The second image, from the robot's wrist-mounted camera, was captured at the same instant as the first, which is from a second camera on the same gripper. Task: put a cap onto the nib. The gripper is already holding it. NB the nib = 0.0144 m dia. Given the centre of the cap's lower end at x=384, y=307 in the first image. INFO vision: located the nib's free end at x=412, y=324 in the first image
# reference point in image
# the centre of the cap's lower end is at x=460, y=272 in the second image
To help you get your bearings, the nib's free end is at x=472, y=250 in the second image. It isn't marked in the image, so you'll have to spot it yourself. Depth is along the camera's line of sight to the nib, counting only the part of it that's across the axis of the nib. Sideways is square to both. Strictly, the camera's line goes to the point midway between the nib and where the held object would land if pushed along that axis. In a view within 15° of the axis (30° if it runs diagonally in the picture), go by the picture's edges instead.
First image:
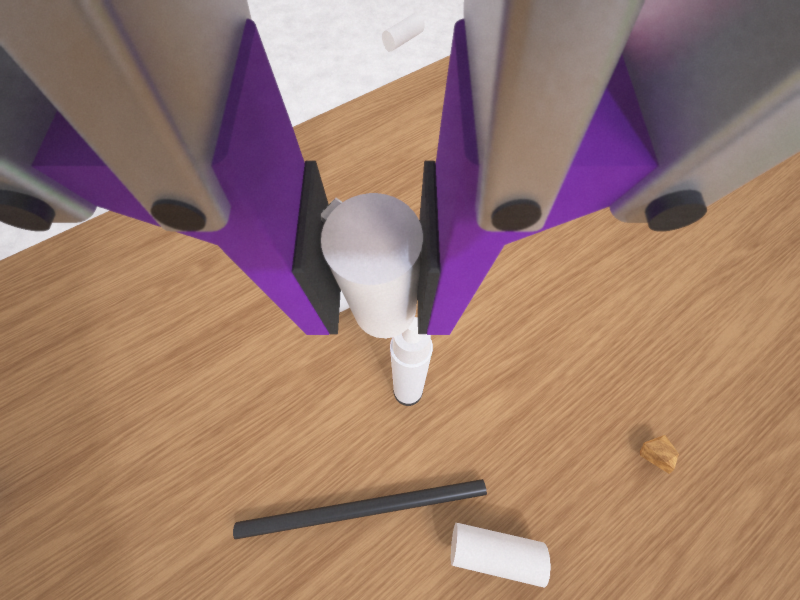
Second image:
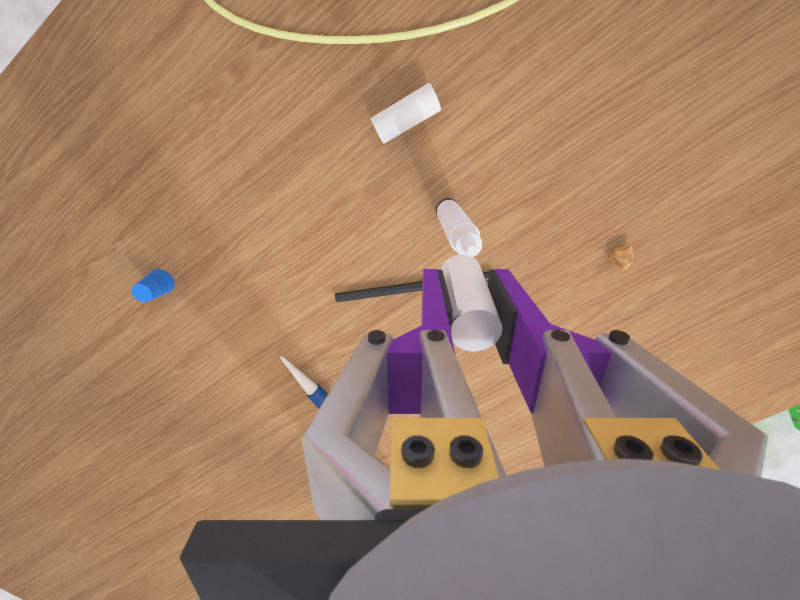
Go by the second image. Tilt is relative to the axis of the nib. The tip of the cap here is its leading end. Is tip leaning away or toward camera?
toward

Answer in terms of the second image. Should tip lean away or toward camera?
away

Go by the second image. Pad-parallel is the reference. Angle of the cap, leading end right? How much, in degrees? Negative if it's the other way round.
1

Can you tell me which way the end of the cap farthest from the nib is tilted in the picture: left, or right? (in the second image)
Left

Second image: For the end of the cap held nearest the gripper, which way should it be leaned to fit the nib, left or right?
right
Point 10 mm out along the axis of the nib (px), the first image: x=413, y=312
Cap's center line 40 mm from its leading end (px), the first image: x=372, y=240
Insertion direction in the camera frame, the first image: [0.00, 0.44, 0.90]
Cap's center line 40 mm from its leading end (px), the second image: x=475, y=328
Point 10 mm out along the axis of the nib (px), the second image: x=475, y=256
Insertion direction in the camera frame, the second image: [0.00, -0.41, 0.91]
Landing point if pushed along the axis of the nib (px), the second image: x=454, y=257
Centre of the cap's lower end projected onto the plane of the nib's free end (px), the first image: x=387, y=334

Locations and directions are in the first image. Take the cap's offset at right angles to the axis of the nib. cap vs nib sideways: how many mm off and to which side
8.3 mm, left

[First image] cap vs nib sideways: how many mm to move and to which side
8.3 mm, right
